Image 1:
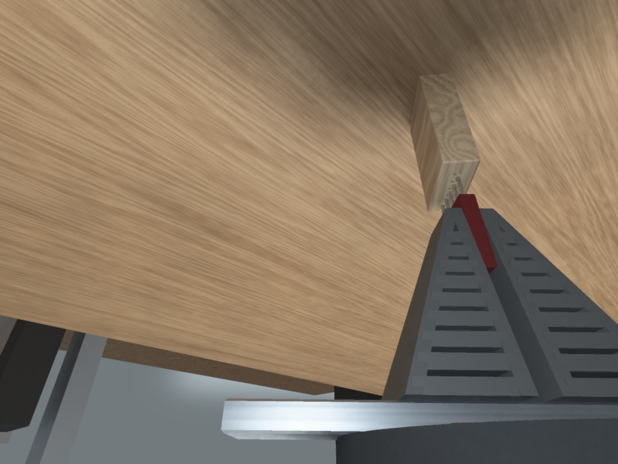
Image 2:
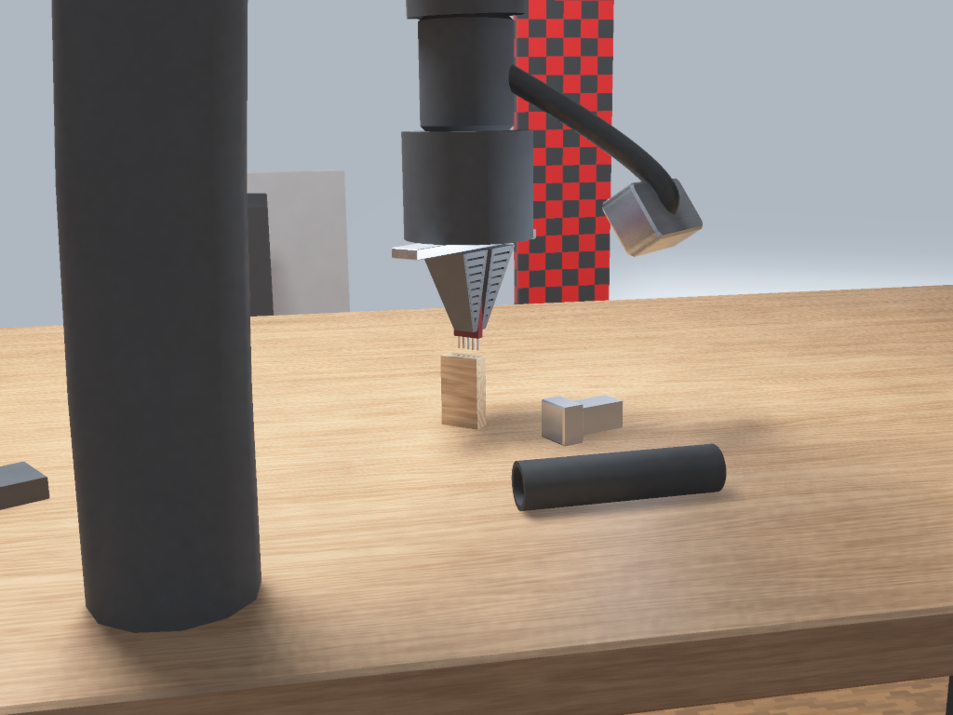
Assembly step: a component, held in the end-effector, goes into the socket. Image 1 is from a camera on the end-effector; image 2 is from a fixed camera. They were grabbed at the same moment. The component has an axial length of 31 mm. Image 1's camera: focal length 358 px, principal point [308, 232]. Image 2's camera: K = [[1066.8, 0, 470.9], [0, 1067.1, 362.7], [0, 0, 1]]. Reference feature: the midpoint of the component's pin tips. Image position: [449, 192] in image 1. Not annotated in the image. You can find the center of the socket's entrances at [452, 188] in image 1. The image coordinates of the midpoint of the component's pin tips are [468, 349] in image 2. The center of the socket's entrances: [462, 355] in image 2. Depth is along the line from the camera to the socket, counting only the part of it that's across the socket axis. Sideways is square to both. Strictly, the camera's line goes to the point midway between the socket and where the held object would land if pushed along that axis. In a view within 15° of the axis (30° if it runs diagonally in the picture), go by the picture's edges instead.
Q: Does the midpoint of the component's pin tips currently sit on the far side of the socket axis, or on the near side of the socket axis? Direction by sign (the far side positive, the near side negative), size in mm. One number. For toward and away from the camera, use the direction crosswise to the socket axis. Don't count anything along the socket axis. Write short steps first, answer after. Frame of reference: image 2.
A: Image 2: leading end at [468, 349], socket at [462, 355]
Image 1: leading end at [449, 192], socket at [452, 188]
Let g be the gap along the axis, d the offset away from image 2's camera, and s the offset to the right in image 2
s ≈ 3.4 mm
In image 2 it looks 3.9 mm out along the axis: 0.98 g + 0.22 d = 3.9
In image 1 it looks -1.0 mm across the axis (right is positive): -0.99 d - 0.14 s = -1.0
Solving: g = 3.9 mm, d = 0.5 mm
Answer: +0.5
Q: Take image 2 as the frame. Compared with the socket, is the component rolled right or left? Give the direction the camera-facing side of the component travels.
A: Left
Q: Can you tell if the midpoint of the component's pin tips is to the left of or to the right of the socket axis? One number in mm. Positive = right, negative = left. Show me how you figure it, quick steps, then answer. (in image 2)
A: Leading end at [468, 349], socket at [462, 355]
Gap along the axis ≈ 3.9 mm
Pushed straight in, it lands at [468, 355]
Its miss has a component of 5.6 px right
Scale that way ≈ 1.64 px/mm
Offset = 5.6 / 1.64 = 3.4 mm
Answer: +3.4
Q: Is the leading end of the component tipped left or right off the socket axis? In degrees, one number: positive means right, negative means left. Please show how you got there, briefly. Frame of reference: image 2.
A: Leading end at [468, 349]
10 mm back along its center line: [468, 333]
If it were straight, that would be at [468, 333]
The difference has a component of 0.1 px left
At about 1.64 px/mm, that's 0.1 / 1.64 = 0.1 mm
Its back end leans asin(0.1 / 10) = 1° that way, so its leading end points right
Answer: +1
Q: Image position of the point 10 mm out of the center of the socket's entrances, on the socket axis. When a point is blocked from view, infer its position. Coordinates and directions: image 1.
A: [458, 213]
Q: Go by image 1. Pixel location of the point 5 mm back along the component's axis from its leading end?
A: [453, 205]
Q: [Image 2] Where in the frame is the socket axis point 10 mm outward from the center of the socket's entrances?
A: [462, 339]
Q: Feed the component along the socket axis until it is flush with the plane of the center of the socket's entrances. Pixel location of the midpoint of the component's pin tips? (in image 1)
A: [447, 183]
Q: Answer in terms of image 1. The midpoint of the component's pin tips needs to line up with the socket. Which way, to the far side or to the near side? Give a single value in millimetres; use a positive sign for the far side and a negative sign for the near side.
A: +3.3
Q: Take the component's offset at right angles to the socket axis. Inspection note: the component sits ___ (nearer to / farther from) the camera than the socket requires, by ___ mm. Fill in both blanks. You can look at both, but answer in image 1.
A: Nearer to, 3.3 mm
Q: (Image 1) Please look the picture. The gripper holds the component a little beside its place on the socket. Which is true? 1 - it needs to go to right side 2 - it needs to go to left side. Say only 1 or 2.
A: 1
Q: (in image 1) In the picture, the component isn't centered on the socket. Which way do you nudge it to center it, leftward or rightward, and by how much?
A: Rightward, 1.0 mm
